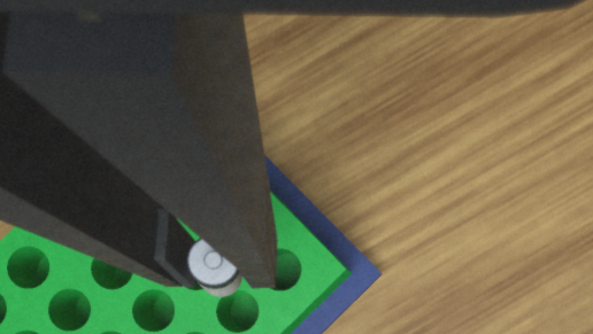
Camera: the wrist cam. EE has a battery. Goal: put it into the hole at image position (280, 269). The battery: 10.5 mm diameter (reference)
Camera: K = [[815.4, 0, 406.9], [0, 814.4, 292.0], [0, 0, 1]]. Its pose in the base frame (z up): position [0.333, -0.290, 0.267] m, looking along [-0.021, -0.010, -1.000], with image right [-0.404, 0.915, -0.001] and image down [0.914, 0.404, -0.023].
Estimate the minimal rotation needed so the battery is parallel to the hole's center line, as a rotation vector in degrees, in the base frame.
[9, 6, 0]
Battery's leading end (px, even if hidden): (221, 276)
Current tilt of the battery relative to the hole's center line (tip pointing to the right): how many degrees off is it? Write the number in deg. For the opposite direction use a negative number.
-11
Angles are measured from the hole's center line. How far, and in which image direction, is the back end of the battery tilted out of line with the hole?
11° to the right
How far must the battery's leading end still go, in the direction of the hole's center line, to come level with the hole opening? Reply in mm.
Hard to tell when looking along the axis: probably 25 to 50 mm. A side view would help.
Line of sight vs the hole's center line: 9°
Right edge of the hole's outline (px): (301, 269)
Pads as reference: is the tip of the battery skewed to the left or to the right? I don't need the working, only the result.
Left
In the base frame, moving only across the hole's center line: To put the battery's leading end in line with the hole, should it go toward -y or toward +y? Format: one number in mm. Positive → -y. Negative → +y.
-8
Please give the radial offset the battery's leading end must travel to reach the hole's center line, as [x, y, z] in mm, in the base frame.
[-7.0, 8.2, 0.0]
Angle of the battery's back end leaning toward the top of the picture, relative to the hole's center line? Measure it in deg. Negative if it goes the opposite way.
2
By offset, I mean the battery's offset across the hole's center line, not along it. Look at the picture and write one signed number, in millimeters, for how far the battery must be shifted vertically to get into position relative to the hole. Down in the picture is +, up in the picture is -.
-3 mm
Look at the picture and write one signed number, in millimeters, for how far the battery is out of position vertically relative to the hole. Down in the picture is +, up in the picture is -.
+3 mm
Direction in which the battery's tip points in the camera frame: [-0.19, 0.05, 0.98]
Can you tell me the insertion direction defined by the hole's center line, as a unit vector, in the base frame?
[0.00, 0.00, -1.00]
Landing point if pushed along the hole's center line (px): (244, 280)
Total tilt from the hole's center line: 11°
